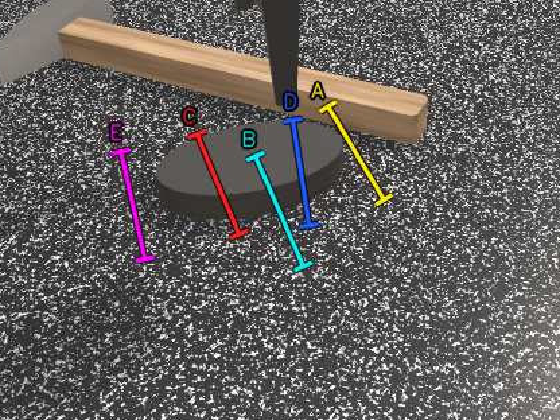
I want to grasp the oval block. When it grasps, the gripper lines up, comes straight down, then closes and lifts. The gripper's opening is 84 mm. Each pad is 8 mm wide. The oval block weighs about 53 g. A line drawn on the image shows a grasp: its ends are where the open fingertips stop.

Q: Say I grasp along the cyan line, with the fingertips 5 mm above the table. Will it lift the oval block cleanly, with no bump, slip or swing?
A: No
